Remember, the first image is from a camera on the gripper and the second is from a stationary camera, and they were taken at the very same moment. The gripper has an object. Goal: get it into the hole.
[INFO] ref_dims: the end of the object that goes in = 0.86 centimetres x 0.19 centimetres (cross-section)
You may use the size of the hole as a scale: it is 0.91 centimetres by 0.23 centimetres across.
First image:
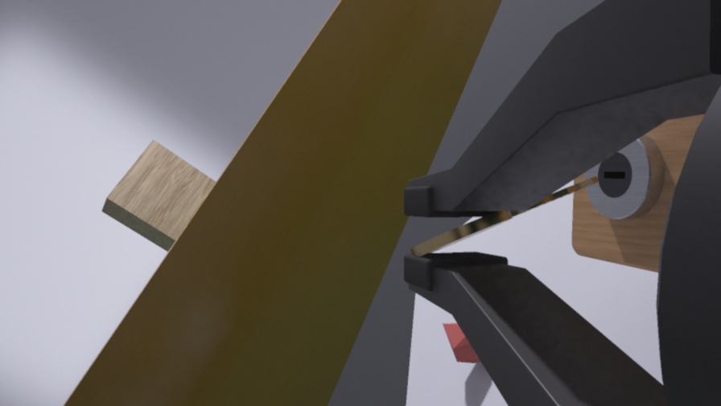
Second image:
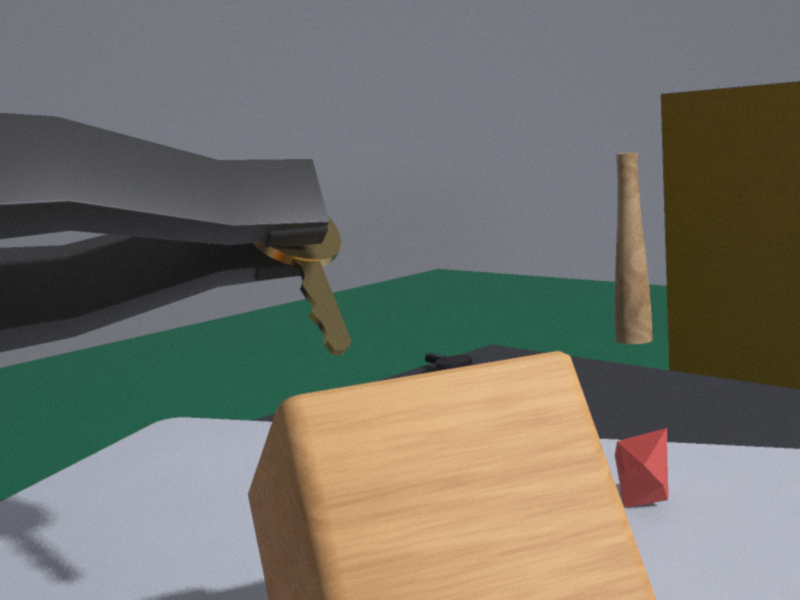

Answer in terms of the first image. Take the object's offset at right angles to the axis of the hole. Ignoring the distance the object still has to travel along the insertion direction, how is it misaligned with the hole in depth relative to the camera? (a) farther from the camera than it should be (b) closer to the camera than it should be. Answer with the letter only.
b
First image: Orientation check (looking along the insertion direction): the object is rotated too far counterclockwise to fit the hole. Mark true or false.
True
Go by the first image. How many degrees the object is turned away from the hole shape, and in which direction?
18° counterclockwise
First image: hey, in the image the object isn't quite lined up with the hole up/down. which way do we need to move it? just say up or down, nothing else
up
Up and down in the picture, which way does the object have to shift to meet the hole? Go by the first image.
Up
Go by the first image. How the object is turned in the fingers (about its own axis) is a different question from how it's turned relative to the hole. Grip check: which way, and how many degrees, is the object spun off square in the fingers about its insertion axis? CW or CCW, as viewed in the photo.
CCW 15°
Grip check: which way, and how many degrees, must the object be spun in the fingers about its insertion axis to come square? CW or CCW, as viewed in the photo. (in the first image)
CW 15°
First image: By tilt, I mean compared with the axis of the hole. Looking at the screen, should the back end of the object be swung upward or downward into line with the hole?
upward
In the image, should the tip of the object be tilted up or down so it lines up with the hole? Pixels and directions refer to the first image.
down
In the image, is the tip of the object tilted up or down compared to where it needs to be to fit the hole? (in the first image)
up
